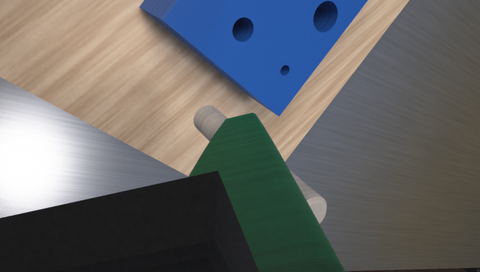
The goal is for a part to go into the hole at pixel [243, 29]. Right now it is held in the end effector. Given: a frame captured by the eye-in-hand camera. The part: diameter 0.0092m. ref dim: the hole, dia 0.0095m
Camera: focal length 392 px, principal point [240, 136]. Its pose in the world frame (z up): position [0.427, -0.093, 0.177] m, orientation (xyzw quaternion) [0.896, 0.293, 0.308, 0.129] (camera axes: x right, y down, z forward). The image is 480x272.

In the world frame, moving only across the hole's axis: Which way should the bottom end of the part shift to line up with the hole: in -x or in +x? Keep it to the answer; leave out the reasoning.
+x
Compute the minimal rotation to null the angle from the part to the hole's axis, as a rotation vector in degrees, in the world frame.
[0, 0, 0]
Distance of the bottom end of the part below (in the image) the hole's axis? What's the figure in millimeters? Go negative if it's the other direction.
20.6
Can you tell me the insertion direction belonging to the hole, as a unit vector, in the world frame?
[0.00, 0.00, -1.00]
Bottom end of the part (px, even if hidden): [205, 117]
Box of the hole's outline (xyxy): [232, 17, 253, 41]
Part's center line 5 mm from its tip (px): [211, 123]
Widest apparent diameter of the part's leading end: 22 px
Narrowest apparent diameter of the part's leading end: 18 px
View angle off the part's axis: 33°
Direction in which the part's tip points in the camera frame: [-0.48, -0.41, 0.78]
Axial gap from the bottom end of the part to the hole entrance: 26.1 mm
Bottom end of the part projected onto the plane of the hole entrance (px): [177, 92]
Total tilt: 0°
